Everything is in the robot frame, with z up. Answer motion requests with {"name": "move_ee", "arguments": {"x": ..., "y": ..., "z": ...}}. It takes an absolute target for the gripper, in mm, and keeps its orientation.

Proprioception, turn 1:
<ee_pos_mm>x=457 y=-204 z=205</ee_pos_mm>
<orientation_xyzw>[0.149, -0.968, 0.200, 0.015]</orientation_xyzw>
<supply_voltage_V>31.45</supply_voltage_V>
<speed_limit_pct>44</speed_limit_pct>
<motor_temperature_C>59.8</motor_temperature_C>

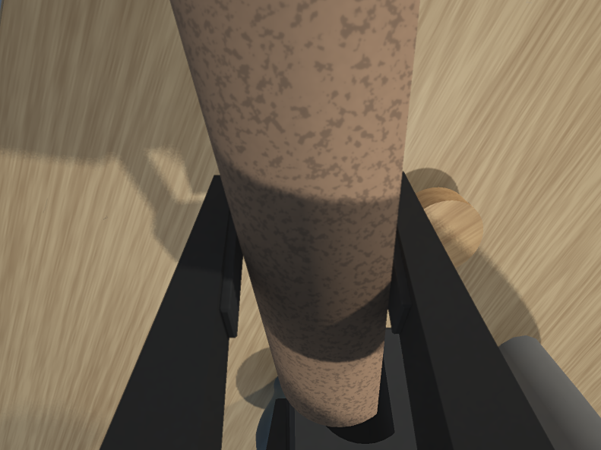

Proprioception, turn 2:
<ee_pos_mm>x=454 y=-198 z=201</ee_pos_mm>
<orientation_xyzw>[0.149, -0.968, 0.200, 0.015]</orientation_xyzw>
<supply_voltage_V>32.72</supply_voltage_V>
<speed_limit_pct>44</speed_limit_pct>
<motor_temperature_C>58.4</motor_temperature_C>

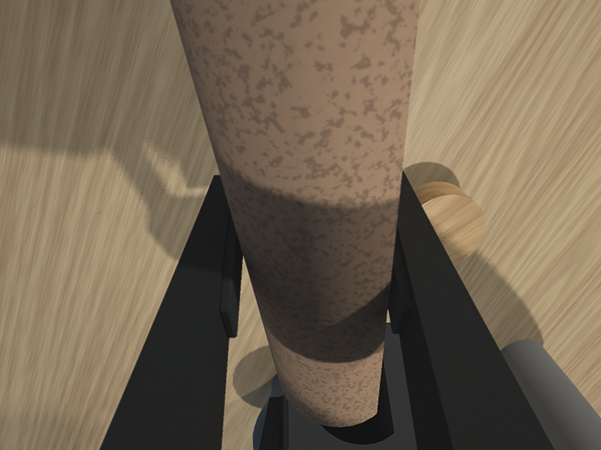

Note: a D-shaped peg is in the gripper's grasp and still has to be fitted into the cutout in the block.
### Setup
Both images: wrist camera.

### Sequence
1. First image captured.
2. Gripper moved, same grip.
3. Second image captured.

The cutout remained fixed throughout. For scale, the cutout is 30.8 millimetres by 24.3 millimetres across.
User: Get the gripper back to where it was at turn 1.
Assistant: {"name": "move_ee", "arguments": {"x": 457, "y": -204, "z": 205}}

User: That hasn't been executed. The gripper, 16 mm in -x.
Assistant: {"name": "move_ee", "arguments": {"x": 438, "y": -198, "z": 201}}
